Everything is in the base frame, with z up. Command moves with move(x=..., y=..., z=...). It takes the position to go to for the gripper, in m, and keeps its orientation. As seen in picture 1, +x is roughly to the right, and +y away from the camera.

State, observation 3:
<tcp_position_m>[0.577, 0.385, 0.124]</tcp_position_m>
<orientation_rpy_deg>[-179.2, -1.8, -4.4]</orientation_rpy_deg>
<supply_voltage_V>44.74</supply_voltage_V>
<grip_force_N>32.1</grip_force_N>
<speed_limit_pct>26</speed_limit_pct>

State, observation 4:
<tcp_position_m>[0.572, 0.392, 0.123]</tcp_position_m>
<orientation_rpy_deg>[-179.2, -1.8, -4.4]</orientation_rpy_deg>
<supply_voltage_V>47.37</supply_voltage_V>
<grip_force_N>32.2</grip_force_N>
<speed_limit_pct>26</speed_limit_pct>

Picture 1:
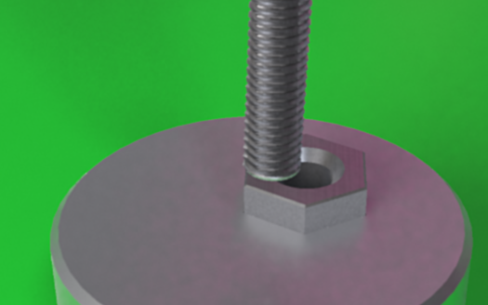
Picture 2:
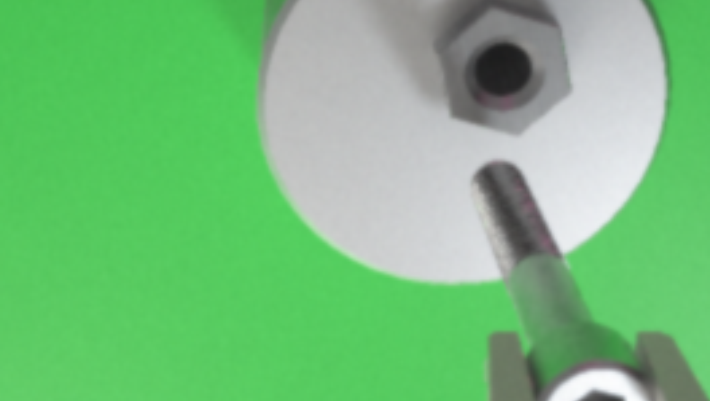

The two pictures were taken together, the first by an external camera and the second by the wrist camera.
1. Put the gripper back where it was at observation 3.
move(x=0.577, y=0.385, z=0.124)
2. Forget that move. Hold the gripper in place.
move(x=0.572, y=0.392, z=0.123)
